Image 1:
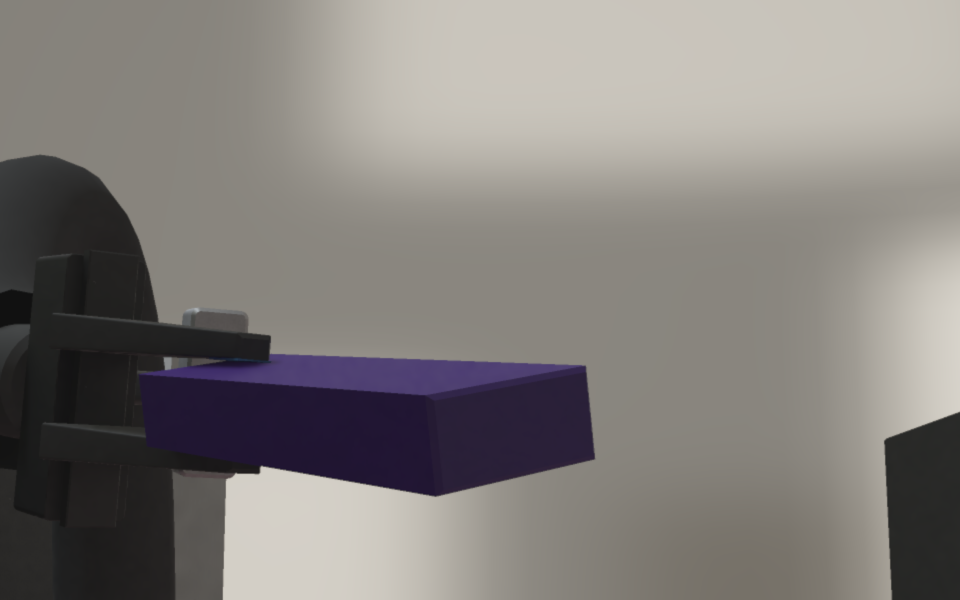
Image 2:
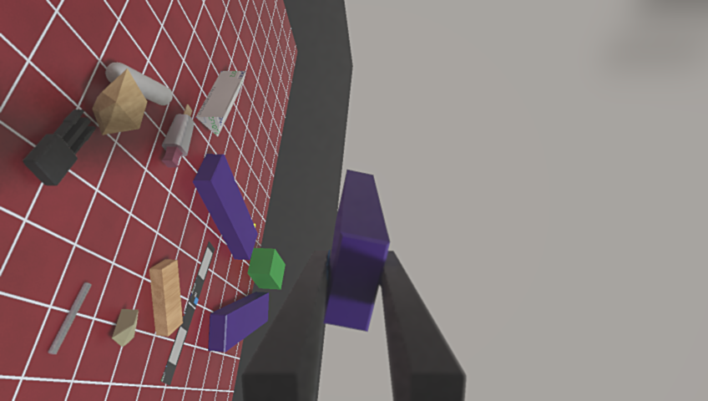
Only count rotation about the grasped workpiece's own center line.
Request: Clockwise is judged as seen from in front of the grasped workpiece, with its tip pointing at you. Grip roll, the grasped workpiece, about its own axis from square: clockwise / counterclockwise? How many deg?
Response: 12° counterclockwise
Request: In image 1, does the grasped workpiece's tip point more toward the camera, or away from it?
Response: Toward
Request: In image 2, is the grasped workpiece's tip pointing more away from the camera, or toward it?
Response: Away
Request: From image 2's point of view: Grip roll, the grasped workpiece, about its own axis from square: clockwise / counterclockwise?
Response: Clockwise
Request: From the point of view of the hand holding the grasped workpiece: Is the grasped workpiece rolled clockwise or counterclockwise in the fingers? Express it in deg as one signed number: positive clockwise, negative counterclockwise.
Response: +12
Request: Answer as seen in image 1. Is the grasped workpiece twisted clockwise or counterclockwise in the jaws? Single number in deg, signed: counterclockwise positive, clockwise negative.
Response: +12
